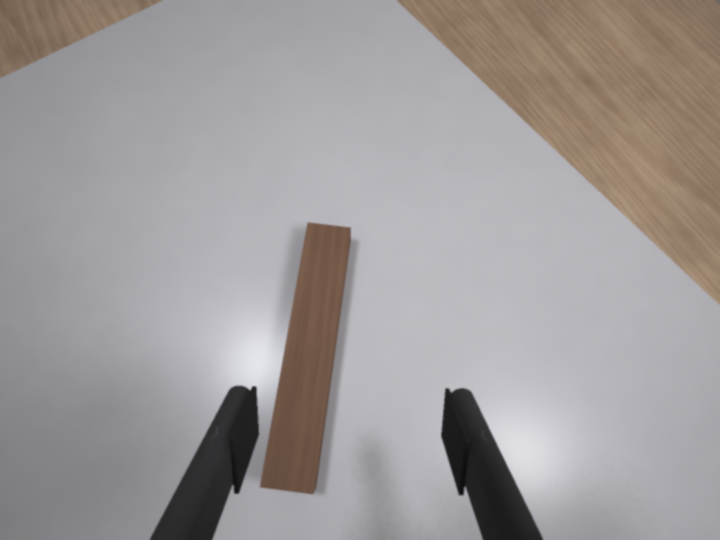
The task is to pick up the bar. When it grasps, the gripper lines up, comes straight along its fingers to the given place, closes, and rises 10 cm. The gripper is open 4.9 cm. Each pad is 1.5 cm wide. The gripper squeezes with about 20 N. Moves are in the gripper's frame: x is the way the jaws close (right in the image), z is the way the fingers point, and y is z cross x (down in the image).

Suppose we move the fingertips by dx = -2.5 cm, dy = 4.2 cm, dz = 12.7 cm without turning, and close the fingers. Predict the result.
It's held firmly, and lifts cleanly.

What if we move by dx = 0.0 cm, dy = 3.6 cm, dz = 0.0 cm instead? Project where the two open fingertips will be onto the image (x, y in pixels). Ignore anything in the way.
(264, 517) and (433, 518)

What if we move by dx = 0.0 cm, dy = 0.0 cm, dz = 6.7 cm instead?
(294, 314) and (410, 316)

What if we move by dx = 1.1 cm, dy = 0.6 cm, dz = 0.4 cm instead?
(303, 421) and (478, 423)

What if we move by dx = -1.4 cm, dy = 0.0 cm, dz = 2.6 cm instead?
(233, 361) and (384, 363)
